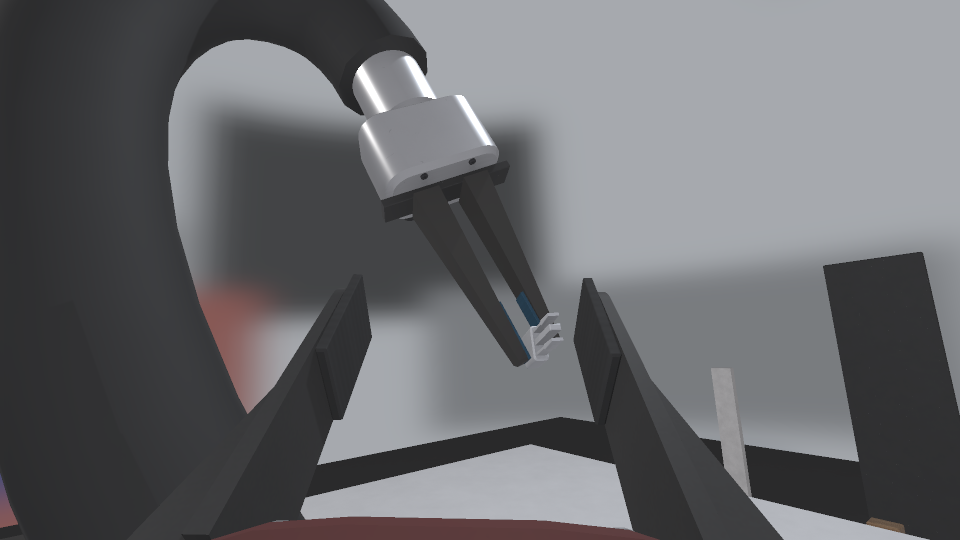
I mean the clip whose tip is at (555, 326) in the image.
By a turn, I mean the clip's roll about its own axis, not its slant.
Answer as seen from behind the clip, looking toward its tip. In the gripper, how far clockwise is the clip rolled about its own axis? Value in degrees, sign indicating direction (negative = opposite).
-22.3
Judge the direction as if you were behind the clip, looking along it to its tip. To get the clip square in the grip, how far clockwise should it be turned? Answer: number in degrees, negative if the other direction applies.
+22.3
